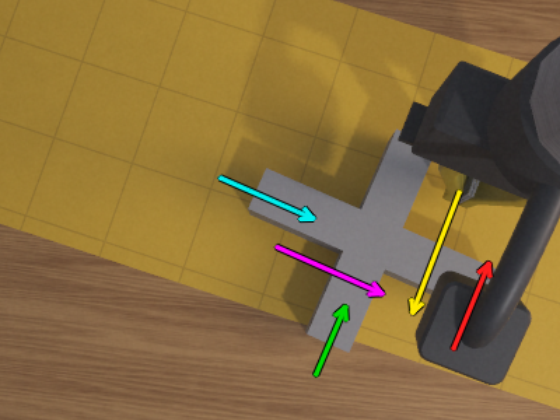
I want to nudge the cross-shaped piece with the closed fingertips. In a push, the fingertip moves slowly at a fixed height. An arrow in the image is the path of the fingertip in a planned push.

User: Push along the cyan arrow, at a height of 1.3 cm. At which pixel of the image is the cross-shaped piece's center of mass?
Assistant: [369, 241]

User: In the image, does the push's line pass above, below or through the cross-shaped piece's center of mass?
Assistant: Through it

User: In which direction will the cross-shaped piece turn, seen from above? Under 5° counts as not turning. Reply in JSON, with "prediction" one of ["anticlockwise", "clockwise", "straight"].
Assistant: {"prediction": "straight"}
